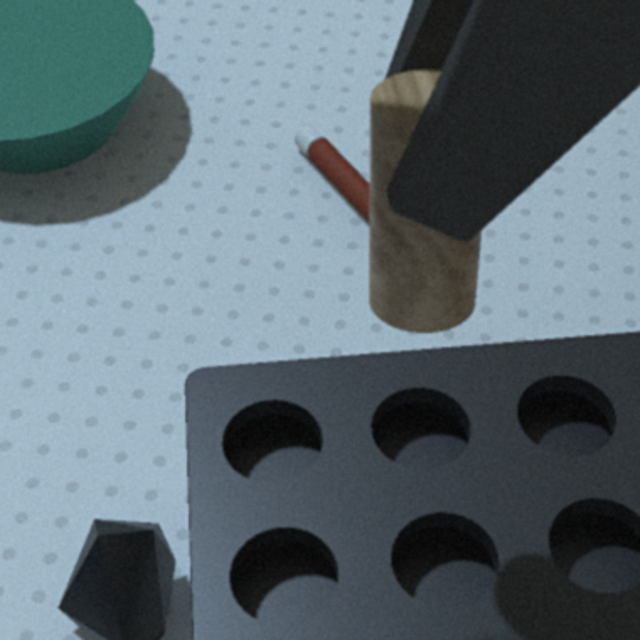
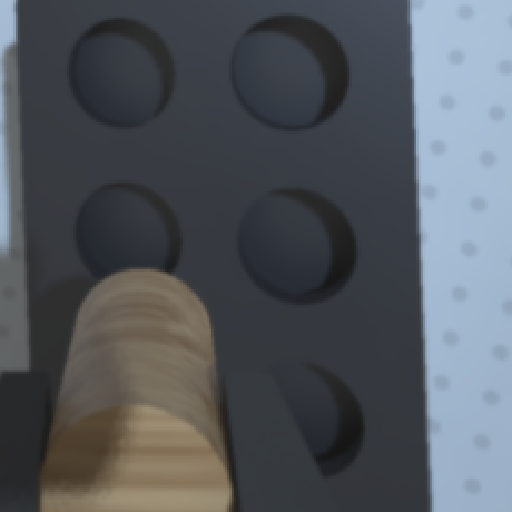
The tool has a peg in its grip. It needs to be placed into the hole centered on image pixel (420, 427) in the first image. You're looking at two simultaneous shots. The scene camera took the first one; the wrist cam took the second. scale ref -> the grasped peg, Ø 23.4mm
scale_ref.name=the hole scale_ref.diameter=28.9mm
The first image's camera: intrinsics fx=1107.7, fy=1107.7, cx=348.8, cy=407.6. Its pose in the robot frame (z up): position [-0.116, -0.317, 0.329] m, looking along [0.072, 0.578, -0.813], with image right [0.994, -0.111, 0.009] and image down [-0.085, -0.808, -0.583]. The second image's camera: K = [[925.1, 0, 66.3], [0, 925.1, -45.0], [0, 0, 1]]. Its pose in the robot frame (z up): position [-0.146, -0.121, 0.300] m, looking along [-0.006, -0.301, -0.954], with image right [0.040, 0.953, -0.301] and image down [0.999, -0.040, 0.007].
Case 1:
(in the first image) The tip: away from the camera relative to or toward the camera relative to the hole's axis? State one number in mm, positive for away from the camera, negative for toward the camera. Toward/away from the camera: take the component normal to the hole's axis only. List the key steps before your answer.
The first image: tip at [422, 299], hole at [420, 427]
The second image: tip at [143, 337], hole at [296, 246]
Let g be the gap along the axis, d the offset away from the first image's camera, and s the offset to the right in the first image
s ≈ -2.9 mm
In the first image it looks 27.8 mm out along the axis: 0.57 g + 0.82 d + 0.01 s = 27.8
In the second image it looks -21.5 mm across the axis (right is positive): 1.0 d + 0.01 s = -21.5
Solving: g = 79.7 mm, d = -21.5 mm
Final answer: -21.5

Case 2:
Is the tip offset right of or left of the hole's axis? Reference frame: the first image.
left

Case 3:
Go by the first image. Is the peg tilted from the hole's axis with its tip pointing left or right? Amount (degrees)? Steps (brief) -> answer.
Tip at [422, 299]
10 mm back along its center line: [424, 262]
If it were straight, that would be at [425, 268]
The difference has a component of 1.8 px left
At about 4.72 px/mm, that's 1.8 / 4.72 = 0.4 mm
Its rear end leans asin(0.4 / 10) = 2° that way, so its tip points right
Final answer: right, 2°

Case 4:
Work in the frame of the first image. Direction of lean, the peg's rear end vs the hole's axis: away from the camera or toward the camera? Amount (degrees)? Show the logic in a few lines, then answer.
If it were straight, the peg would be seen about 41° from end-on
It's seen about 53° from end-on
Its rear end leans 53 - 41 = 12° away from the camera, so its tip points toward the camera
Final answer: away, 12°
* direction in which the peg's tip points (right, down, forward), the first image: [0.01, 0.73, 0.68]
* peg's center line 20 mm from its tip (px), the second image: [140, 392]
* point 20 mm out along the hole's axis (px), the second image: [290, 273]
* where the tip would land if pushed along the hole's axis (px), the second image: [212, 211]
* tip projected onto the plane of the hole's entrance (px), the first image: [404, 489]

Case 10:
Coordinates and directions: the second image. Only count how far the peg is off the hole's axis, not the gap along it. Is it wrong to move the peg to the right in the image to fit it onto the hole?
No

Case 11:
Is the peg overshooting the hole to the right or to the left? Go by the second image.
left
